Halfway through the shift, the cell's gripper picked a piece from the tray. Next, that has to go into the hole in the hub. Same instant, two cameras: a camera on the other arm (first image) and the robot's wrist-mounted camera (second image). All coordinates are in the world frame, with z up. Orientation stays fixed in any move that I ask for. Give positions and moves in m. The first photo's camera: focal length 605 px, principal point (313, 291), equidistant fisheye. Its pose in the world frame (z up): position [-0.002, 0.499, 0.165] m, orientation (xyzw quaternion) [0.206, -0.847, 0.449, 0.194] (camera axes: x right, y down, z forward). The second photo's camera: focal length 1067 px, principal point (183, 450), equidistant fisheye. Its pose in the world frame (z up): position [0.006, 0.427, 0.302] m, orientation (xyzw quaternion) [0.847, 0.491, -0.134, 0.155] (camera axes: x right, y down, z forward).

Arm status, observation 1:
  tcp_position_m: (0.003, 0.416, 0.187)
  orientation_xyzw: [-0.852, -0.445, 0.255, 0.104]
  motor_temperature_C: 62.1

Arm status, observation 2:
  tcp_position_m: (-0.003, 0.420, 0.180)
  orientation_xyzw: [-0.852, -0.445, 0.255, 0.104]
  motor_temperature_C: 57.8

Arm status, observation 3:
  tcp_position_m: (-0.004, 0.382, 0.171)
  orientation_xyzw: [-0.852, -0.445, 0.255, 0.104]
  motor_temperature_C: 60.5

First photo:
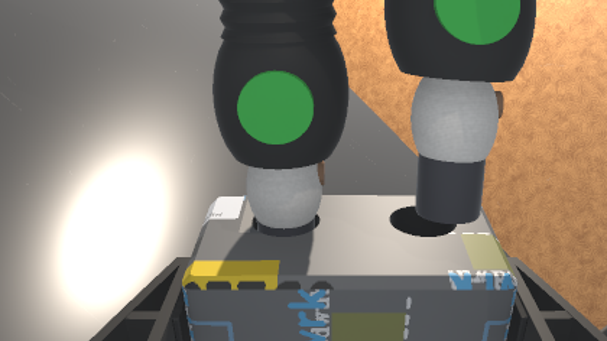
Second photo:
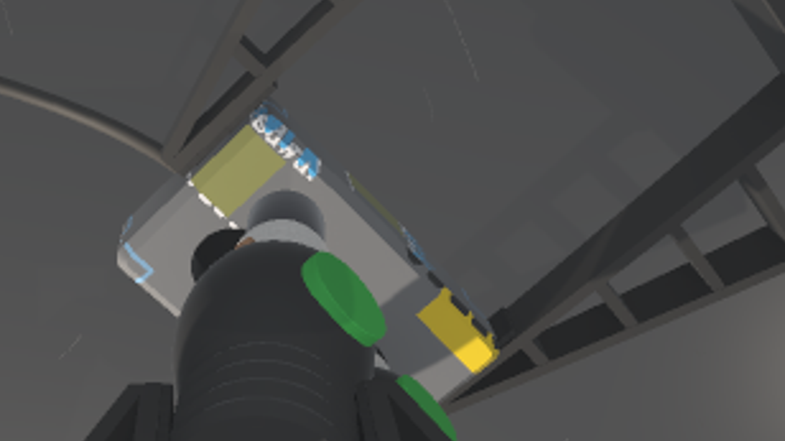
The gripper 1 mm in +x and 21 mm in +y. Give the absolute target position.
(-0.003, 0.403, 0.171)
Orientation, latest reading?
[-0.852, -0.445, 0.255, 0.104]
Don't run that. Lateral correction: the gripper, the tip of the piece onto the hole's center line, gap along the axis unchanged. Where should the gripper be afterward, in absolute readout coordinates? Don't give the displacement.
(0.000, 0.368, 0.169)
